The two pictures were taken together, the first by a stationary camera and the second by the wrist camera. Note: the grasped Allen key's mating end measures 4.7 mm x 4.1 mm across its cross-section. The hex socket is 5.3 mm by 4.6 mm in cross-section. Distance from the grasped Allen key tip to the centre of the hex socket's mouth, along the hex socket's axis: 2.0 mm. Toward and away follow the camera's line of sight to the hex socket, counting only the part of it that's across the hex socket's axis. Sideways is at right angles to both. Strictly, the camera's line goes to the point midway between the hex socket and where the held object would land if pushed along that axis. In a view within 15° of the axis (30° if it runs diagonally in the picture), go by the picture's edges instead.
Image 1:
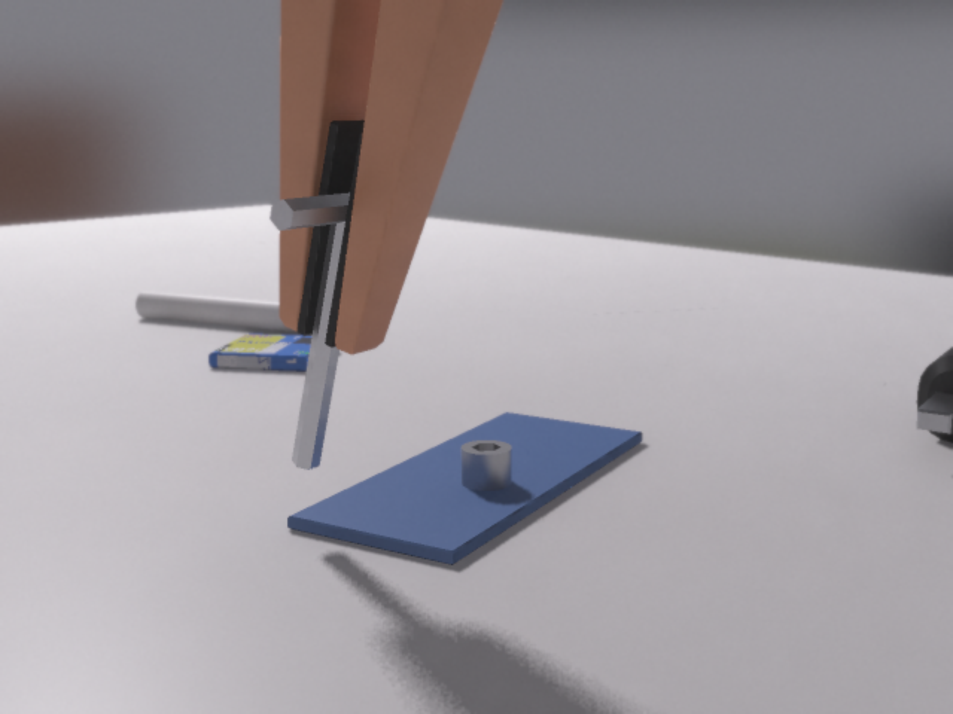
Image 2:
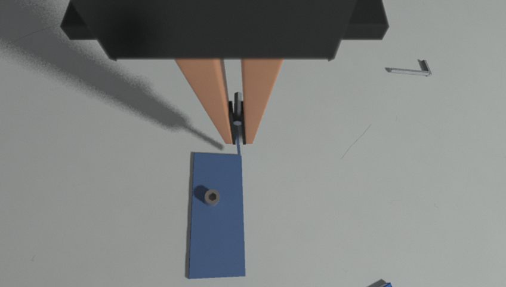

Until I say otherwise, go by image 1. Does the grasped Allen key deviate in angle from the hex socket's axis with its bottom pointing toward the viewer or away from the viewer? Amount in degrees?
7 degrees away

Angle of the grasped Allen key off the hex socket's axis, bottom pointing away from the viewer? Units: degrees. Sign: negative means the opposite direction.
7

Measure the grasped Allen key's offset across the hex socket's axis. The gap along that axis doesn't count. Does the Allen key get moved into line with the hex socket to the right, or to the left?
right

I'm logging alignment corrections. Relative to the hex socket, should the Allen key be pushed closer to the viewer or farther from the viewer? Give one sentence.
It should be pushed farther from the viewer.

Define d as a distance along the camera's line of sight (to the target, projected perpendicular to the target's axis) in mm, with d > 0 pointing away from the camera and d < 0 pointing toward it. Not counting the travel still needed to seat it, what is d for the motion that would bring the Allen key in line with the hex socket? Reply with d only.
14.0

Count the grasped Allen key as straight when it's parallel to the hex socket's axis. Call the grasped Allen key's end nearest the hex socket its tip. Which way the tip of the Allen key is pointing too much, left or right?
It points too much to the left.

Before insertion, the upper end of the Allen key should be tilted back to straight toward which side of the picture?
Left
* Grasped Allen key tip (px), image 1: [305, 464]
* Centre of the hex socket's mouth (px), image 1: [486, 447]
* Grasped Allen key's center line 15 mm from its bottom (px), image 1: [319, 380]
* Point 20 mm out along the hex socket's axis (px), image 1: [486, 337]
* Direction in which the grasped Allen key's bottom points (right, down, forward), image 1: [-0.20, 0.93, 0.32]
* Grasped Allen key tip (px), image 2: [240, 152]
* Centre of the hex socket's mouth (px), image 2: [212, 196]
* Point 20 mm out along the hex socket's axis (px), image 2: [216, 187]
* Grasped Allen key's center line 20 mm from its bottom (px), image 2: [239, 139]
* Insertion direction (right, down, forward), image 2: [-0.23, 0.42, 0.88]
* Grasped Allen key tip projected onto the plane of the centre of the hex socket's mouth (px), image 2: [240, 153]
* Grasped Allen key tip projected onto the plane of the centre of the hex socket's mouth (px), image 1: [305, 476]
